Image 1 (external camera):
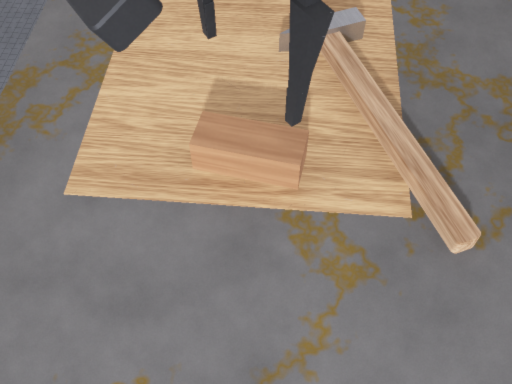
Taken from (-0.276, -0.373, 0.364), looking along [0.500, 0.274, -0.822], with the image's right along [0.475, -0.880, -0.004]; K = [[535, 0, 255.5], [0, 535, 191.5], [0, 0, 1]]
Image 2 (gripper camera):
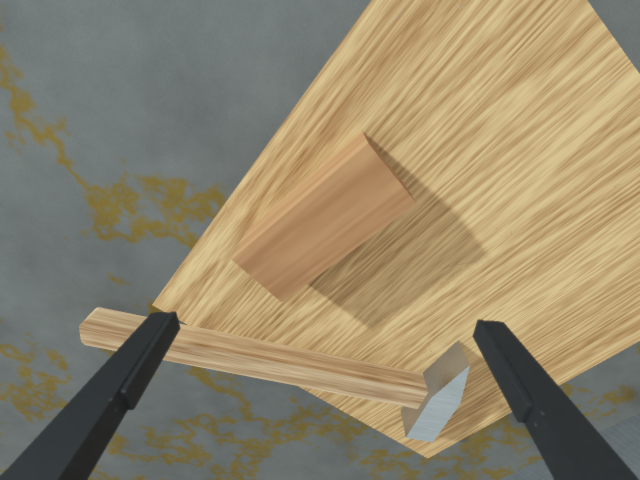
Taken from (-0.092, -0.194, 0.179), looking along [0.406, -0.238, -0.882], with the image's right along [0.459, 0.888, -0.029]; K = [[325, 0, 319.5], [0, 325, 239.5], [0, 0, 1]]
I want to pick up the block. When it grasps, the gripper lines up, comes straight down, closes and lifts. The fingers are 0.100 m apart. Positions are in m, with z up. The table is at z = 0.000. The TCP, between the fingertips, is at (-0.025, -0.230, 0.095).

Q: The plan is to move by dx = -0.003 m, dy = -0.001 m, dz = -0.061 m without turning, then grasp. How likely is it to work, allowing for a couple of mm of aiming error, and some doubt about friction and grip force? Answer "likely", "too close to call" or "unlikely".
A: too close to call
